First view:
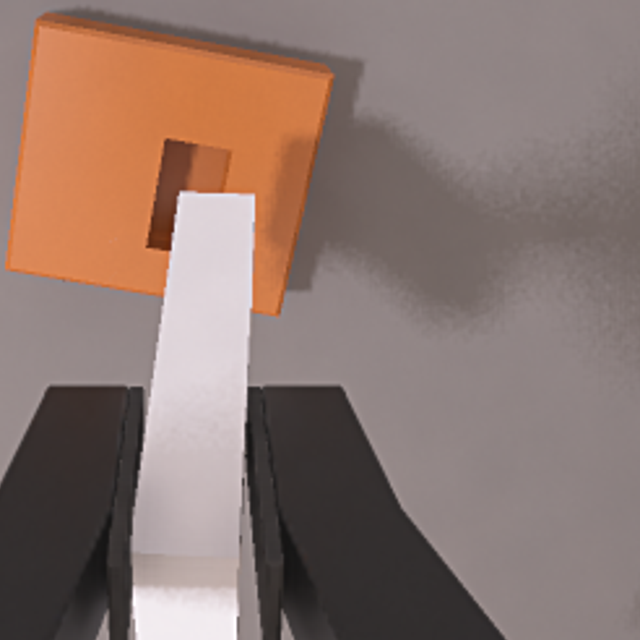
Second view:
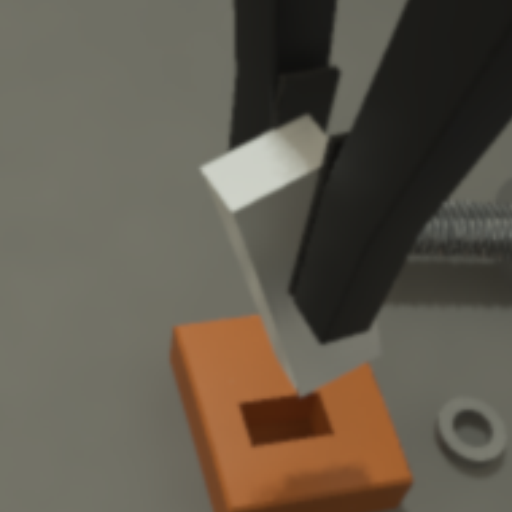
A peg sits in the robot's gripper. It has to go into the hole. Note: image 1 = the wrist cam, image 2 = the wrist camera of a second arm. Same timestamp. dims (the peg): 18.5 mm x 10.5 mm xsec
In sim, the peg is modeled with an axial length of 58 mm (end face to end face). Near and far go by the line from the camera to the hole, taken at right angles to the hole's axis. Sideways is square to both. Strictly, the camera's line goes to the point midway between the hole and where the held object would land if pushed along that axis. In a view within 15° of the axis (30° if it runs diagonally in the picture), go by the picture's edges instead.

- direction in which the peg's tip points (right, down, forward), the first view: [0.07, -0.66, 0.75]
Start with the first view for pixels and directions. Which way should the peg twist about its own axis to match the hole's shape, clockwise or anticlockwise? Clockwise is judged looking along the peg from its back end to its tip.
clockwise
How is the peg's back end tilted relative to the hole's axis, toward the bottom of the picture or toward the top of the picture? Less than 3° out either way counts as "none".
down
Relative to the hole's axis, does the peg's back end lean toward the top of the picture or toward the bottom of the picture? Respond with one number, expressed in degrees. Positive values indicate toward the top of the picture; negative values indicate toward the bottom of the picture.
-21
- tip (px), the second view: x=328, y=355
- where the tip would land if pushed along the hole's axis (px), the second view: x=299, y=432
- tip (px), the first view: x=217, y=246
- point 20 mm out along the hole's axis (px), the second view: x=303, y=368
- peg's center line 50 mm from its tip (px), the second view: x=281, y=196
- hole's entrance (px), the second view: x=286, y=418
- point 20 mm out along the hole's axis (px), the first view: x=187, y=234
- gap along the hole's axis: 30 mm
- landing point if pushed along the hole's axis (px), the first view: x=213, y=192
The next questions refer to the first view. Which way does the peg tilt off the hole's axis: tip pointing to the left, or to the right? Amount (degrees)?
right, 4°
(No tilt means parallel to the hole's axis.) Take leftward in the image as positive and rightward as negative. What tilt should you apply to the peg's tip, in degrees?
4°
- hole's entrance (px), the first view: x=188, y=199
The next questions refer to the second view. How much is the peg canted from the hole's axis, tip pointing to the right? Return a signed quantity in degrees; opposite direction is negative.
18
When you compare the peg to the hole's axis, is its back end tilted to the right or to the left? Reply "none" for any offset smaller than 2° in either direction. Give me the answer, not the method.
left
